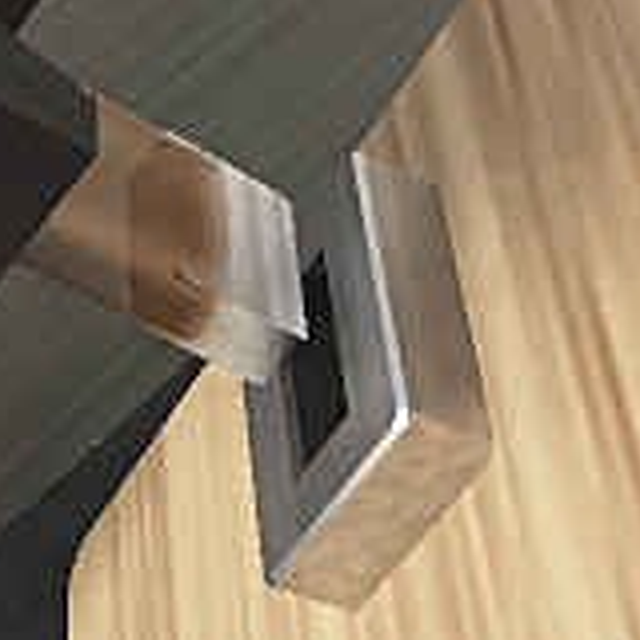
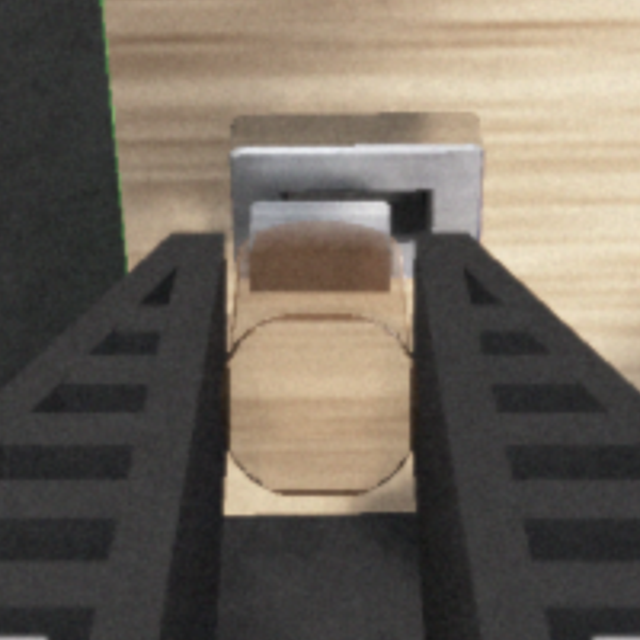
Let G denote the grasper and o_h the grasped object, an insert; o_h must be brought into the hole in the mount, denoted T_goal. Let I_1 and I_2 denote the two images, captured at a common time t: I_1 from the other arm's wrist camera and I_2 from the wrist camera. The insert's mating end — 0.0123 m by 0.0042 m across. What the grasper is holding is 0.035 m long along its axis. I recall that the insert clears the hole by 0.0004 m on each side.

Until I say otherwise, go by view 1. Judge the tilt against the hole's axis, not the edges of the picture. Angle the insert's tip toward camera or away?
toward

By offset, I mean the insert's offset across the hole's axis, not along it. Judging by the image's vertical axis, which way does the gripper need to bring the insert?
Down

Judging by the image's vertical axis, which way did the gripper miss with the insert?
Up

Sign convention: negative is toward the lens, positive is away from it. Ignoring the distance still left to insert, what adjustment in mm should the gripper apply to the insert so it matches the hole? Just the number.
-2.0

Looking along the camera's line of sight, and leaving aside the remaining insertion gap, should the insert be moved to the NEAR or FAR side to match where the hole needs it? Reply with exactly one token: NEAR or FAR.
NEAR

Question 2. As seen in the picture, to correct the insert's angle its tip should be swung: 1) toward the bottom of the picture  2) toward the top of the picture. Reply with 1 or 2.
2
